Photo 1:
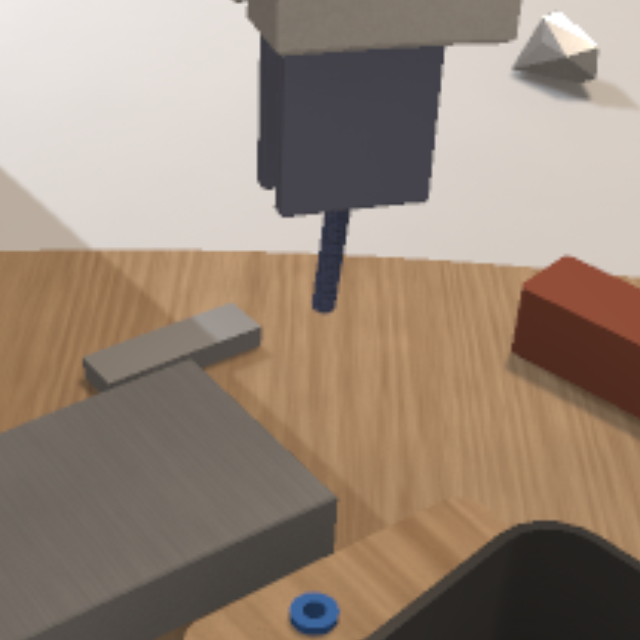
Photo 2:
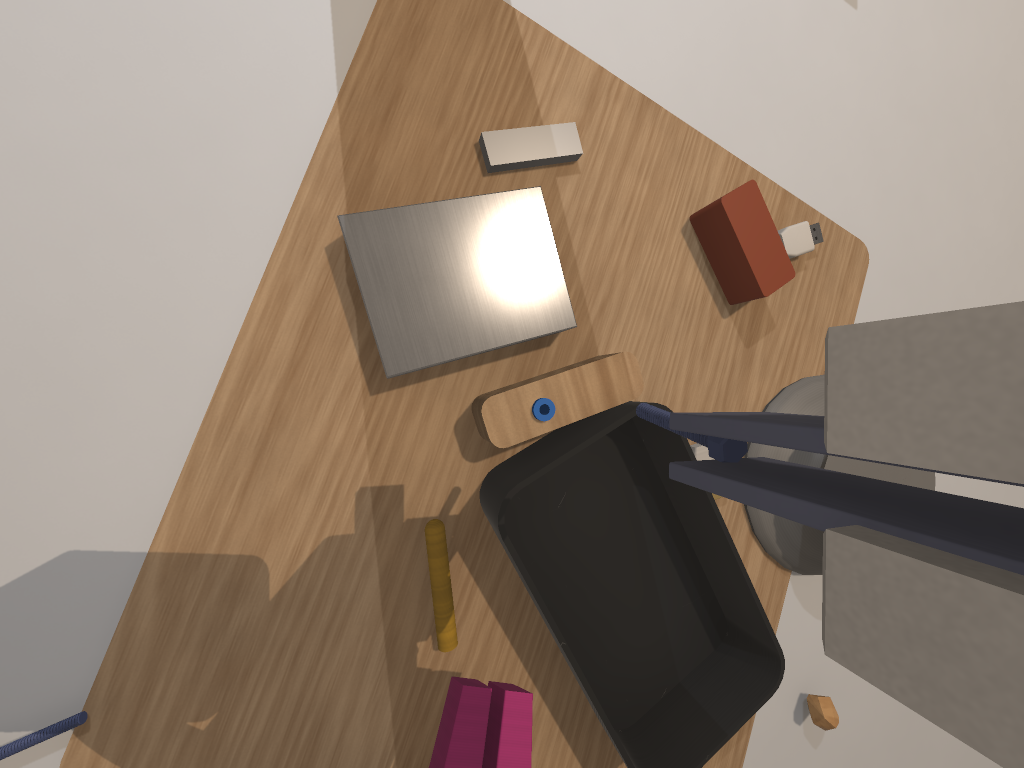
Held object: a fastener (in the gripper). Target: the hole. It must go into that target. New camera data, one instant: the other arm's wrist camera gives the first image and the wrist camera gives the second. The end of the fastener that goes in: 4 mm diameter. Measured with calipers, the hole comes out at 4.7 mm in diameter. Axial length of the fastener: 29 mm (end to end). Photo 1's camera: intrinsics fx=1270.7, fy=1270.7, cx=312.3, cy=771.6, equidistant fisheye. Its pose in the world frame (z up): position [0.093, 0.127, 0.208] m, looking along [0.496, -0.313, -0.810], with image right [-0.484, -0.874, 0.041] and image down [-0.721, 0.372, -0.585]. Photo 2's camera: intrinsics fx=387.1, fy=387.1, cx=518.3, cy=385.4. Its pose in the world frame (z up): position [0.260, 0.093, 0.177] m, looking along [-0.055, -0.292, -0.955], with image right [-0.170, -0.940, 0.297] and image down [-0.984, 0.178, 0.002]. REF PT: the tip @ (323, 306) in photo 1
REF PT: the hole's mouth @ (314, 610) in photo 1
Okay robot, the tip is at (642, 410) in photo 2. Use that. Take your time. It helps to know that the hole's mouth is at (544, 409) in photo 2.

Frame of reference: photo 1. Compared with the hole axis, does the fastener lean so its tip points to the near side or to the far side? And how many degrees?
10° to the far side

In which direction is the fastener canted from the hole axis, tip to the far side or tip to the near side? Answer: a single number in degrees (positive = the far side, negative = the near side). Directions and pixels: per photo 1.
+10

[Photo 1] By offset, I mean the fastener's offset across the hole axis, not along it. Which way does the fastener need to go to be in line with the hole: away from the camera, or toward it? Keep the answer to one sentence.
It needs to go toward the camera.

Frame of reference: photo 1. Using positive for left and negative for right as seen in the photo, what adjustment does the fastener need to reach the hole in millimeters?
-1.6 mm

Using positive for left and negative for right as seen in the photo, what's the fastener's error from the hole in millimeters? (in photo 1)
+1.6 mm
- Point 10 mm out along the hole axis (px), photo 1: (316, 574)
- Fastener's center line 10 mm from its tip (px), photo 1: (330, 260)
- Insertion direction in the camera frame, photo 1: [-0.04, 0.58, 0.81]
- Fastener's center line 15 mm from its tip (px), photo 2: (683, 426)
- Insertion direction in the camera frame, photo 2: [-0.30, 0.00, 0.95]
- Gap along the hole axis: 68.6 mm
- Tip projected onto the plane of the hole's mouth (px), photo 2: (544, 400)
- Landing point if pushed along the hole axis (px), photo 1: (307, 595)

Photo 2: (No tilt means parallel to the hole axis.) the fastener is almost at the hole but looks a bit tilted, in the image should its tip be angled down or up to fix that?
its tip should be angled down.

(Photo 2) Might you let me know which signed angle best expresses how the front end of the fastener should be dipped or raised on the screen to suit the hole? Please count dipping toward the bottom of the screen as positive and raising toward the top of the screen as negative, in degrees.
+10°
